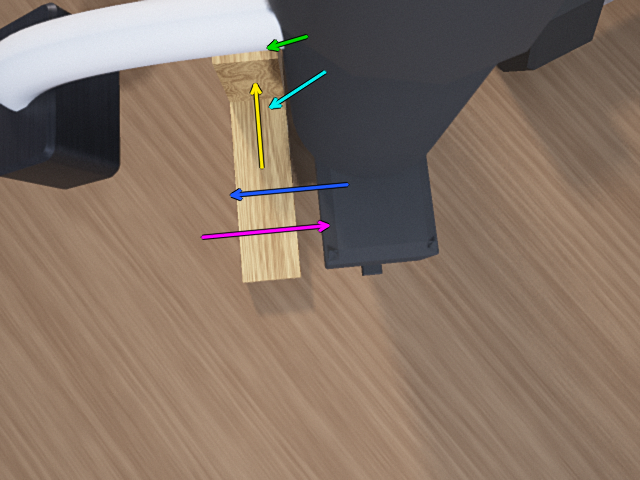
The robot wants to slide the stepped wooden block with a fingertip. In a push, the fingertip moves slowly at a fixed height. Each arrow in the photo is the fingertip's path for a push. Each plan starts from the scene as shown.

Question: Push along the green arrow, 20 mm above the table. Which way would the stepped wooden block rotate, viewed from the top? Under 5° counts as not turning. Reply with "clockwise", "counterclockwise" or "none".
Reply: counterclockwise

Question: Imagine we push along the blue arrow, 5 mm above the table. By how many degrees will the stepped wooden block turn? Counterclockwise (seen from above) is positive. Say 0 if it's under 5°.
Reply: -33
